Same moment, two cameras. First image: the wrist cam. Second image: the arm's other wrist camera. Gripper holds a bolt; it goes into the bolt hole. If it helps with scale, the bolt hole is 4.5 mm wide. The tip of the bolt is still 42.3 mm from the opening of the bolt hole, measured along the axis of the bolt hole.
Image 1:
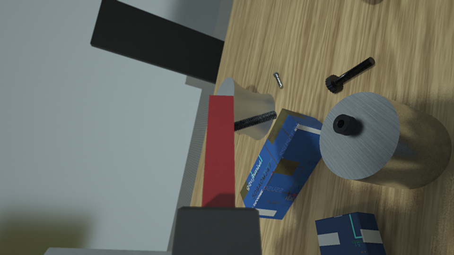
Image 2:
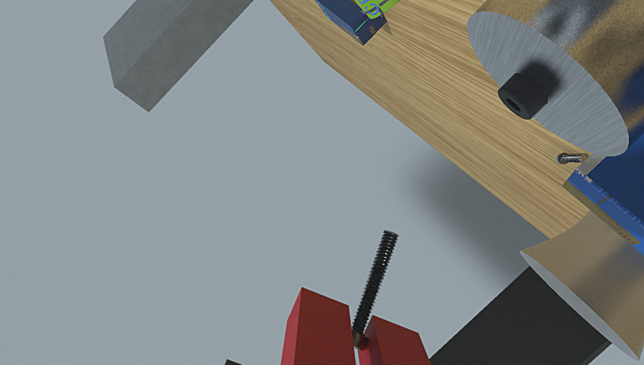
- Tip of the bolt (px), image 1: (274,114)
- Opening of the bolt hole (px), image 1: (340,123)
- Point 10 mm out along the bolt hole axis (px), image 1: (325,119)
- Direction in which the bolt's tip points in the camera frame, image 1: [0.93, -0.28, 0.25]
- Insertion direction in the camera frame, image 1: [0.91, 0.22, 0.35]
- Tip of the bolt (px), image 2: (391,232)
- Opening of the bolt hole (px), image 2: (513,105)
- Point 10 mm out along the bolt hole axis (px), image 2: (482,134)
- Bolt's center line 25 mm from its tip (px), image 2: (355,336)
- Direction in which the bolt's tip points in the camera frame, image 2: [0.36, -0.91, 0.22]
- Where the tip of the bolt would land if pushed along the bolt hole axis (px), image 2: (524,103)
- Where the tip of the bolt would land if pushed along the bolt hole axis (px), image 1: (345,134)

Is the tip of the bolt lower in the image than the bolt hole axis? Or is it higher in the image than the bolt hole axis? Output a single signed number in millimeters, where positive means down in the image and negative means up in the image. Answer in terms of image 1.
+4.6

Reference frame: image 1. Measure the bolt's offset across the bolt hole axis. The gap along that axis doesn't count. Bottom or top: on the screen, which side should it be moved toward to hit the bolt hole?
top

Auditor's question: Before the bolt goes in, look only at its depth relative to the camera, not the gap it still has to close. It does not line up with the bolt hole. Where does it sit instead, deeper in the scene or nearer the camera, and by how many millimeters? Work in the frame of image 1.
Nearer the camera, 5.7 mm

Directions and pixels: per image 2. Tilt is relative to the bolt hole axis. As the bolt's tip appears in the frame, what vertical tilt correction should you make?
Tip tilted down

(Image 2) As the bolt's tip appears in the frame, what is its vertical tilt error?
Tip tilted up

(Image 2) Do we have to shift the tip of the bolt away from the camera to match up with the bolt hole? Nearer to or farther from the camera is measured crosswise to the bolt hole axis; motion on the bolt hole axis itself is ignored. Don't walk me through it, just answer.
Yes
